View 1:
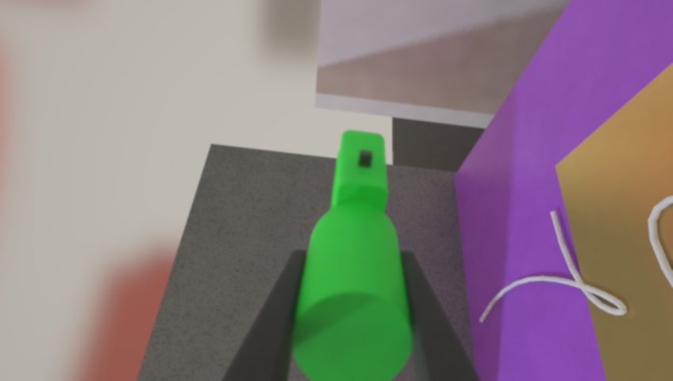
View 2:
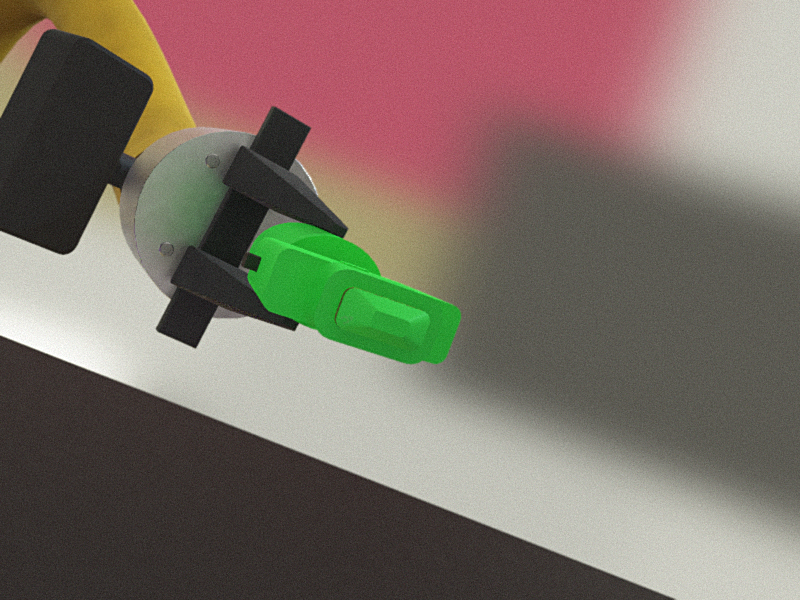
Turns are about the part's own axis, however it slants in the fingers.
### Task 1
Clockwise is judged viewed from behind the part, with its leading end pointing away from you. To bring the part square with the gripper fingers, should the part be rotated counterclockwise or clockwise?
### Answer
Counterclockwise
